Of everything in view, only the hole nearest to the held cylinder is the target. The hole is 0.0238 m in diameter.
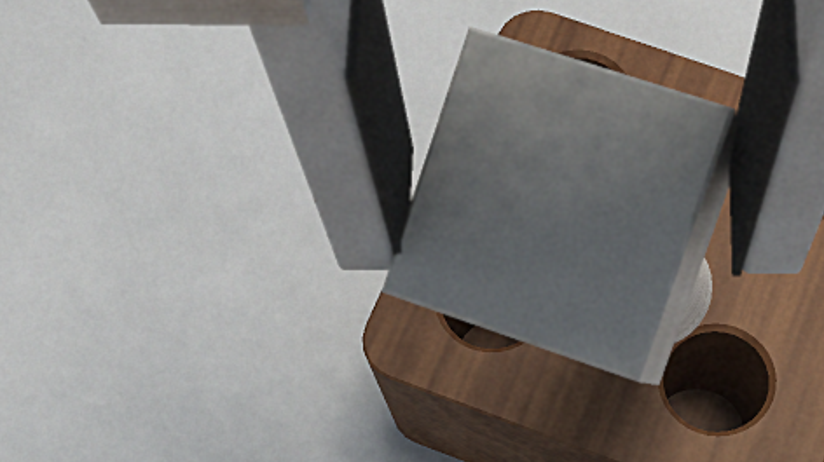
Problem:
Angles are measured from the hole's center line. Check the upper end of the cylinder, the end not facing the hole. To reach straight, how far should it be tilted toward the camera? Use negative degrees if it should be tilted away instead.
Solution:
-19°
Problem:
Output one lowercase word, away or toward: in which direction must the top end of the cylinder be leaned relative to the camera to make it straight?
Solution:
away
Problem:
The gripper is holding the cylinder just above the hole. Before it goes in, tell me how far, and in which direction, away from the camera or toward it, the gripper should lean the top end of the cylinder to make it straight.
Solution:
19 degrees, away from the camera
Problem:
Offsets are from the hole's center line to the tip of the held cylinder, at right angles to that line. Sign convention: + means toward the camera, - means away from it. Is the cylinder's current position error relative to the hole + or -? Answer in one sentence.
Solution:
The error is -.
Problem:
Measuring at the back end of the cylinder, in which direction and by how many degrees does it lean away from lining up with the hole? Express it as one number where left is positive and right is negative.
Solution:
+5°
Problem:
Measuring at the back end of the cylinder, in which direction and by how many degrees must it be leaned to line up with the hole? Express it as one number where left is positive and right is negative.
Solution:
-5°
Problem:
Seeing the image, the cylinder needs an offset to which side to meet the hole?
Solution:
The right
